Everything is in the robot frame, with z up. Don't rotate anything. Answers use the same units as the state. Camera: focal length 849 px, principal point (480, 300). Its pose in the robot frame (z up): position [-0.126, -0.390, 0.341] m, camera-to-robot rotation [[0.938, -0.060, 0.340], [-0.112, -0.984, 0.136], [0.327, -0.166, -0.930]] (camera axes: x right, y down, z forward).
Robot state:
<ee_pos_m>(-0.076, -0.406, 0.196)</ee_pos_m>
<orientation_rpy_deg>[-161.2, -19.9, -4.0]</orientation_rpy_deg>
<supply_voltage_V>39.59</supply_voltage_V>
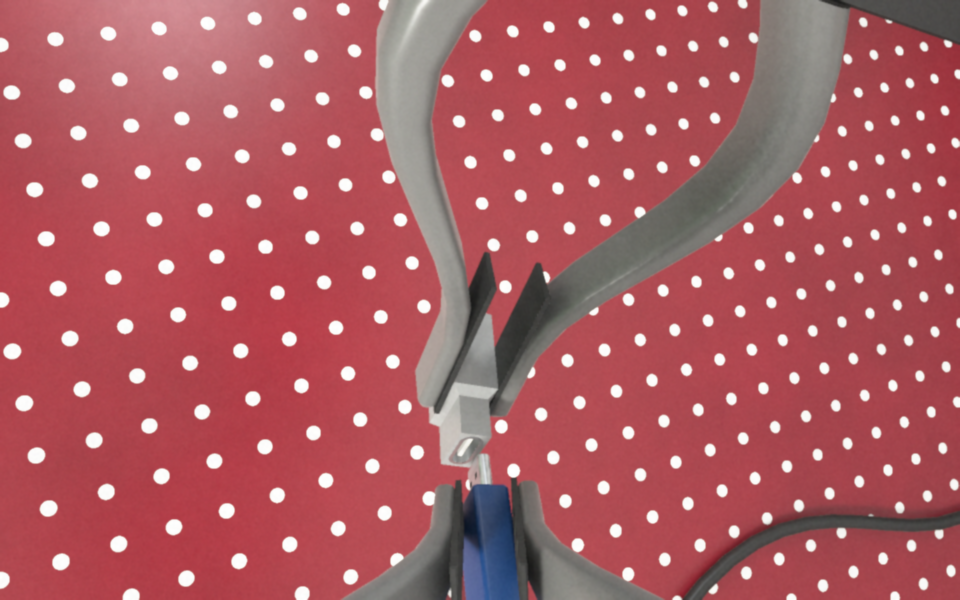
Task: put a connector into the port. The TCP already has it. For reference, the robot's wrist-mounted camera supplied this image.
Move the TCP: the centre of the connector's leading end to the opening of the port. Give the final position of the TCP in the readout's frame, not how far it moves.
(-0.078, -0.403, 0.196)
